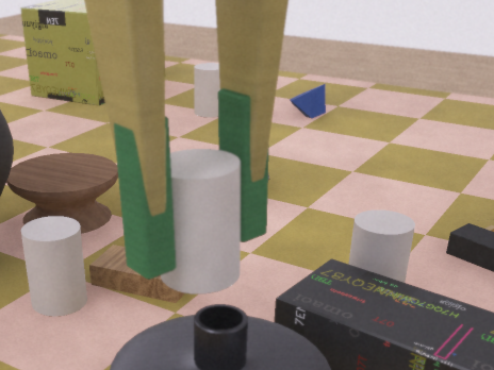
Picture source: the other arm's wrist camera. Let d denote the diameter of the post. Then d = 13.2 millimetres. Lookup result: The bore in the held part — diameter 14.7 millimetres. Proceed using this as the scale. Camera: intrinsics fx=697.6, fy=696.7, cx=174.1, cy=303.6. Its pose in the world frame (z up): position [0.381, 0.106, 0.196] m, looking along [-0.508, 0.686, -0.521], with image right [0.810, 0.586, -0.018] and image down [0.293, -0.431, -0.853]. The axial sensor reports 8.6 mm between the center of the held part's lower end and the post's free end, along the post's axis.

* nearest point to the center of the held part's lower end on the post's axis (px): [221, 286]
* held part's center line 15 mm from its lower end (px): [198, 218]
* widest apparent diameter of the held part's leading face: 79 px
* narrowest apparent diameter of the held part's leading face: 38 px
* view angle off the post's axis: 57.5 deg

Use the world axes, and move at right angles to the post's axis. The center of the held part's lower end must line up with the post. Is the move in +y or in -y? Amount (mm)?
2.1 mm -y
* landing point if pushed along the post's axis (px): [200, 304]

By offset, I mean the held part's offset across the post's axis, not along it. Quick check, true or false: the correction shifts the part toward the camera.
True

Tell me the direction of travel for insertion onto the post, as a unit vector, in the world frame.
[0.00, 0.00, -1.00]

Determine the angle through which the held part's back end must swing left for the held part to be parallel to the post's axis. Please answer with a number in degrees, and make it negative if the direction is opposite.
-1.7

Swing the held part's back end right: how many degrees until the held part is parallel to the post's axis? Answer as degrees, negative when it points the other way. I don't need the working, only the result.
+1.7

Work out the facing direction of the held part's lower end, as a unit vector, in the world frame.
[0.02, 0.02, -1.00]
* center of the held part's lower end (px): [200, 274]
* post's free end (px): [220, 317]
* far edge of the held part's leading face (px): [201, 256]

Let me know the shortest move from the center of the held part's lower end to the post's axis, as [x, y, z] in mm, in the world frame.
[7.5, -2.1, 0.0]
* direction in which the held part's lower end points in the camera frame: [0.05, 0.85, 0.52]
